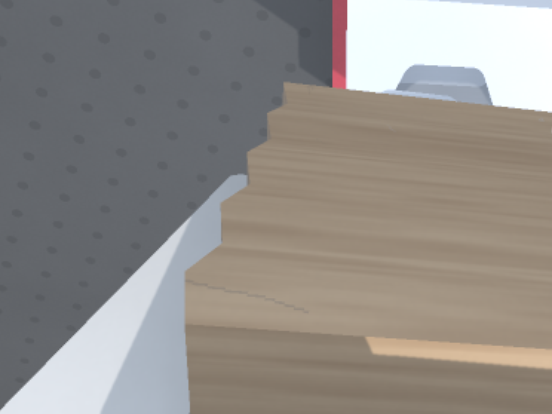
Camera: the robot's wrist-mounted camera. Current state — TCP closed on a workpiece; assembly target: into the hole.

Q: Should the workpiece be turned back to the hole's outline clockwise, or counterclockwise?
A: counterclockwise
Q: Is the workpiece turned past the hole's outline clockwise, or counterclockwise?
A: clockwise
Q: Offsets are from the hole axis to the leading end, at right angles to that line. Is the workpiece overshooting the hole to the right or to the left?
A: left
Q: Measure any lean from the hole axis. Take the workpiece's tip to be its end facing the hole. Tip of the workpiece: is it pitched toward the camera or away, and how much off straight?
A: Away, 2.4°
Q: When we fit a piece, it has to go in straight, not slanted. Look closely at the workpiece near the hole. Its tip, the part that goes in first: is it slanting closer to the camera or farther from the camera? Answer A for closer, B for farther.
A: B
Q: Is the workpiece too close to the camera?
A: Yes.
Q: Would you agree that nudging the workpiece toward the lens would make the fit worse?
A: Yes
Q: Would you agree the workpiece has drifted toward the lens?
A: Yes
